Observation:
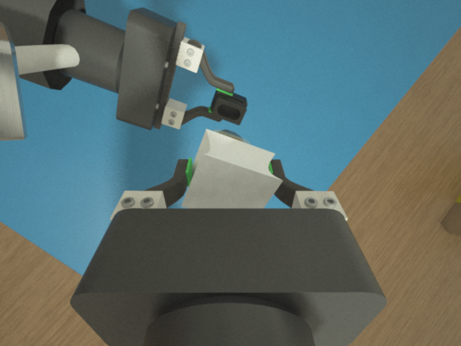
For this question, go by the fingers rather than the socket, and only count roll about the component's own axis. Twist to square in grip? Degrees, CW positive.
-22°

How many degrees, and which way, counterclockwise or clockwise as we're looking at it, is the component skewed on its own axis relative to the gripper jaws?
22 degrees clockwise

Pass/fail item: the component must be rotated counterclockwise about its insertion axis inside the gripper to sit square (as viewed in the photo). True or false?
True
